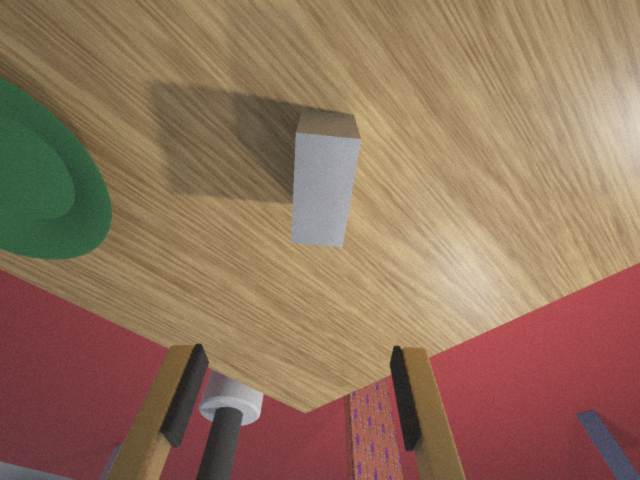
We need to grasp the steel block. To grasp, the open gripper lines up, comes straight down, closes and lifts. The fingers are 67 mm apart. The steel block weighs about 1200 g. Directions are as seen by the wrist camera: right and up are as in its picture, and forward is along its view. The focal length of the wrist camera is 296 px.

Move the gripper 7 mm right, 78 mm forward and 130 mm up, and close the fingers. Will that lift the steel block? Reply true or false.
false
